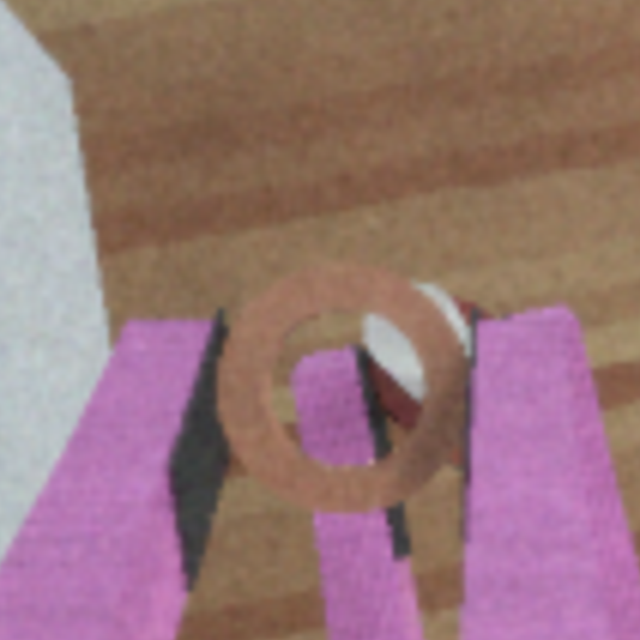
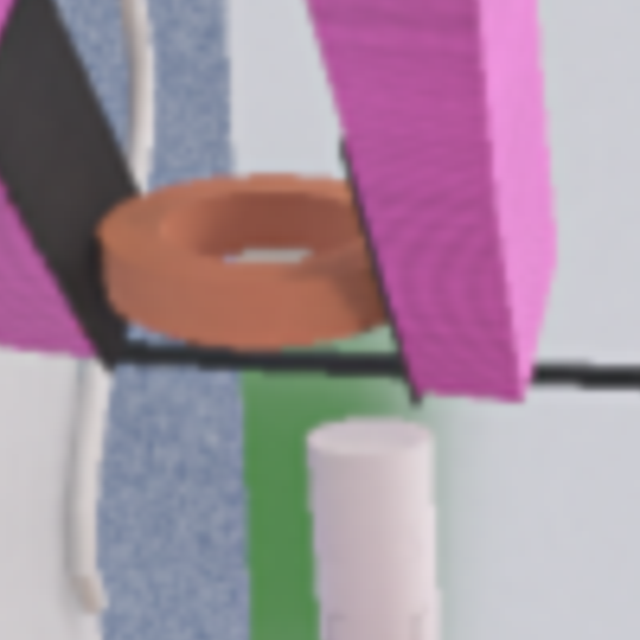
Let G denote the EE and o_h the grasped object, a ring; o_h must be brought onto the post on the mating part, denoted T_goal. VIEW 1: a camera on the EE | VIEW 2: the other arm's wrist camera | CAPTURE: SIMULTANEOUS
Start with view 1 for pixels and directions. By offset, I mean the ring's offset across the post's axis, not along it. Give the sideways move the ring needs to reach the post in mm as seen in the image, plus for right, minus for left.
+4 mm
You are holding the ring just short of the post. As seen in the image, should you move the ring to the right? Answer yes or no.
Yes
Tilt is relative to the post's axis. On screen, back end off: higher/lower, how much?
Lower, 8°
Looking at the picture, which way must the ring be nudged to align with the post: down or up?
Up
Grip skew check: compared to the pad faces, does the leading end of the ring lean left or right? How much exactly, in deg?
Unclear from this view: probably between 4 degrees left and 25 degrees right. I'd look again from closer, or from another side.
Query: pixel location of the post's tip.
(412, 329)
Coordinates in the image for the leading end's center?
(349, 388)
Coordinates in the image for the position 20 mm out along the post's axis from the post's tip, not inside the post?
(381, 288)
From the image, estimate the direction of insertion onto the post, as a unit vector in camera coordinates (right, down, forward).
[0.03, 0.10, 0.99]
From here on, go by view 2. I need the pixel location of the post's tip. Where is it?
(369, 436)
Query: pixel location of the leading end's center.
(270, 287)
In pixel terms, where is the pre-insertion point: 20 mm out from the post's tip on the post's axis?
(352, 131)
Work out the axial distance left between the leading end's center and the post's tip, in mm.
11
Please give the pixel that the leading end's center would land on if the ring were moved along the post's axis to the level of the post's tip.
(284, 461)
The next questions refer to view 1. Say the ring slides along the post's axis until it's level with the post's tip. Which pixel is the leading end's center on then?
(369, 403)
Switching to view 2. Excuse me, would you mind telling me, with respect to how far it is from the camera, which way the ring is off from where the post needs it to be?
Too near the camera
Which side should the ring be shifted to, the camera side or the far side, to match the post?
The far side, 5 mm.
